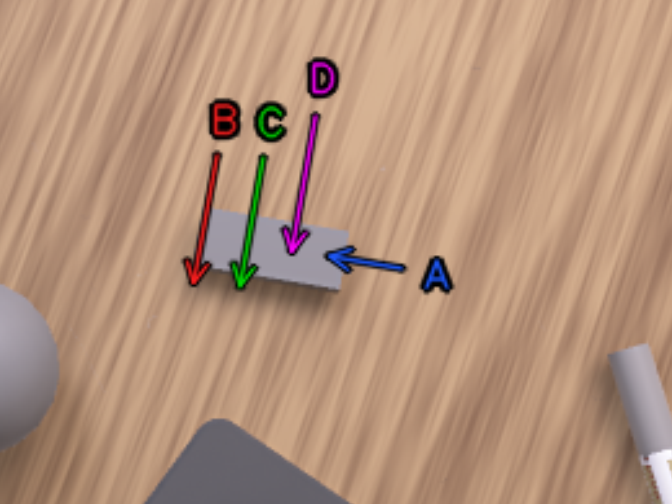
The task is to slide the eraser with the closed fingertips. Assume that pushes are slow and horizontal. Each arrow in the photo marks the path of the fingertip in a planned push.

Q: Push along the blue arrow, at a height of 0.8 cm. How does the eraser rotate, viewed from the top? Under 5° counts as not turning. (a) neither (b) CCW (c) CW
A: a
